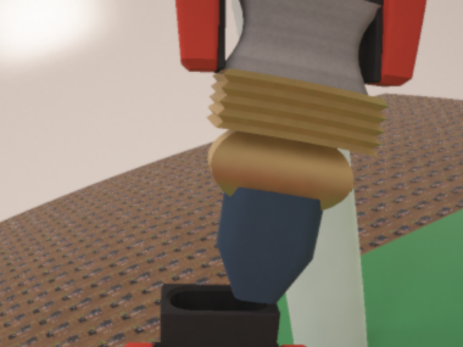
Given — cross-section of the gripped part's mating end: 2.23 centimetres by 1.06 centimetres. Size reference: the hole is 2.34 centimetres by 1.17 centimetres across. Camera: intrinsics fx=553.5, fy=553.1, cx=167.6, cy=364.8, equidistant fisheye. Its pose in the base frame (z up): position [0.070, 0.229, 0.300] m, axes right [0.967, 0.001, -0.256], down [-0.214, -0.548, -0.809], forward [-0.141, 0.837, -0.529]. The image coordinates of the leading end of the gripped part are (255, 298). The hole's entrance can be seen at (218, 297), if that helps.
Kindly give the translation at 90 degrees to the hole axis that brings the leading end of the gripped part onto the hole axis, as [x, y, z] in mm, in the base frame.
[-7.9, 4.4, 2.1]
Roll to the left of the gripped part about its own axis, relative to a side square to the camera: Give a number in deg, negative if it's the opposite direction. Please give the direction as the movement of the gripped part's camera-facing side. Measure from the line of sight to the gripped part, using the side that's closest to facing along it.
-12
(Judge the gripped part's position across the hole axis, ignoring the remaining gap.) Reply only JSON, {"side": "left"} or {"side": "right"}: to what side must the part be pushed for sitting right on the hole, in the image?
{"side": "left"}
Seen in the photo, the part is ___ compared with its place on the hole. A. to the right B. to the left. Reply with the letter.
A
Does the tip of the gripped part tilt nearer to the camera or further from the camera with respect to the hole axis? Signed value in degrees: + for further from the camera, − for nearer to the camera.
-5
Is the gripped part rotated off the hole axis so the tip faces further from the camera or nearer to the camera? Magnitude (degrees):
5° nearer
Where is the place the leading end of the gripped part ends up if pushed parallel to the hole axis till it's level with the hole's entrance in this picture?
(255, 306)
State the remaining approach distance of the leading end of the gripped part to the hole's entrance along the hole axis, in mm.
2 mm
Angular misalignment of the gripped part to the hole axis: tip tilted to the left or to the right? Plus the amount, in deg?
6° left
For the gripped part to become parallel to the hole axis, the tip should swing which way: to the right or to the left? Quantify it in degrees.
6° right
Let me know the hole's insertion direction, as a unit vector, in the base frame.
[-0.26, 0.00, -0.97]
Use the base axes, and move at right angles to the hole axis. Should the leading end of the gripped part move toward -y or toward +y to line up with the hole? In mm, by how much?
4 mm +y
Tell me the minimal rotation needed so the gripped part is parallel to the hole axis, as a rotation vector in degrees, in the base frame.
[4, -6, -1]
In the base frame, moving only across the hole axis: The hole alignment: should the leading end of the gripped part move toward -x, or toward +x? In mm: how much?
8 mm -x
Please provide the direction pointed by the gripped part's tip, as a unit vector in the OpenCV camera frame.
[-0.11, 0.86, 0.49]
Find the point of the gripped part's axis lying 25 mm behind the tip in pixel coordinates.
(275, 193)
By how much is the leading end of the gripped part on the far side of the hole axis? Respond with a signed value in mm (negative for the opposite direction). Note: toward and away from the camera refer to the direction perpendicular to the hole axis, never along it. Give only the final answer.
-3
